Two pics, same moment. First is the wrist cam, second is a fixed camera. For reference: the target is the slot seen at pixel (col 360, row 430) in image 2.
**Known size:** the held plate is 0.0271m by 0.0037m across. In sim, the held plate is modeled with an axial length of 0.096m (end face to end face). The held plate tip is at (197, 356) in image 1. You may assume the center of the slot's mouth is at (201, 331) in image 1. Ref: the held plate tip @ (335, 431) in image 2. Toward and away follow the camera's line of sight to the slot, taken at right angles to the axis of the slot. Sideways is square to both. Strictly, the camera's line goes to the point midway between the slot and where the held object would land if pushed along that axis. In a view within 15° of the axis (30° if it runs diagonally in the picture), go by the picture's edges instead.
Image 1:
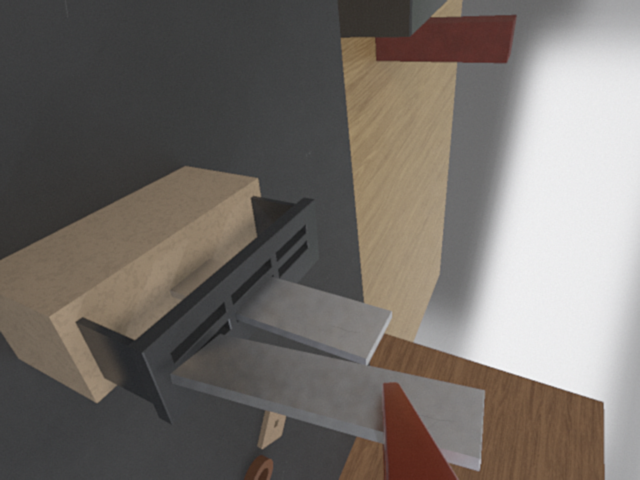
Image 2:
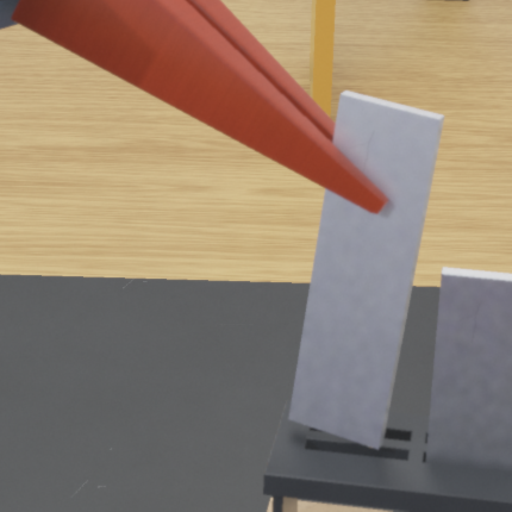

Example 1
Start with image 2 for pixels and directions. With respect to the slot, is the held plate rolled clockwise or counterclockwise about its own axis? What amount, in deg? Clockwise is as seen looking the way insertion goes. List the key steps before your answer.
Across its tip, its midline runs from (291, 417) to (380, 447)
Matched to the slot, that would run from (287, 422) to (383, 441)
So it's rolled about 14° clockwise
=> clockwise, 14°

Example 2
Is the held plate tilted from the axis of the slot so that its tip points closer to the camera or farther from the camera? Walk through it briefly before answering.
If it were straight, the held plate would be seen about 57° from end-on
It's seen about 60° from end-on
Its rear end leans 60 - 57 = 3° farther from the camera, so its tip points closer to the camera
=> closer

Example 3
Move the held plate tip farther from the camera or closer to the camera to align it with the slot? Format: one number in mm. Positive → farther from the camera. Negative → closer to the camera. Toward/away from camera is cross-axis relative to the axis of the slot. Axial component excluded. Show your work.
Image 2: tip at (335, 431), slot at (360, 430)
Image 1: tip at (197, 356), slot at (201, 331)
Let g be the gap along the axis, d the offset away from image 2's camera, and s the offset to the right in image 2
s ≈ -7.1 mm
In image 2 it looks -1.0 mm out along the axis: 0.84 g + 0.55 d + 0.01 s = -1.0
In image 1 it looks 2.6 mm out along the axis: 0.8 g - 0.52 d + 0.29 s = 2.6
Solving: g = 2.4 mm, d = -5.3 mm
=> 5.3

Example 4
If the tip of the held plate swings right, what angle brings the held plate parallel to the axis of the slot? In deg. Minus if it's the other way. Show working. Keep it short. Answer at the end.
Tip at (335, 431)
50 mm back along its center line: (363, 269)
If it were straight, that would be at (343, 272)
The difference has a component of 20.0 px right
At about 3.77 px/mm, that's 20.0 / 3.77 = 5.3 mm
Its rear end leans asin(5.3 / 50) = 6° that way, so its tip points left
=> 6

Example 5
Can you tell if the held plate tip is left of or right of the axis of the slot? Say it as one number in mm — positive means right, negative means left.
-7.1

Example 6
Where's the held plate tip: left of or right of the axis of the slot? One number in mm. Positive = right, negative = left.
-7.1
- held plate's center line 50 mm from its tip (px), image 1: (324, 387)
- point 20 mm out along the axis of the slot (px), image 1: (244, 348)
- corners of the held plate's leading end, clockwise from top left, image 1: (169, 373), (219, 334), (220, 342), (171, 383)
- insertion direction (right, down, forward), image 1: [-0.88, -0.20, 0.42]
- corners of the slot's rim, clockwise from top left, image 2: (311, 419), (411, 430), (410, 440), (309, 429)
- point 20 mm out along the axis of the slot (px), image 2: (364, 369)
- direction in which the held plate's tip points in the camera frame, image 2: [-0.15, 0.92, 0.37]
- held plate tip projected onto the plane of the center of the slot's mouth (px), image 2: (334, 439)
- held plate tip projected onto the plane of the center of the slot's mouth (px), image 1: (192, 354)
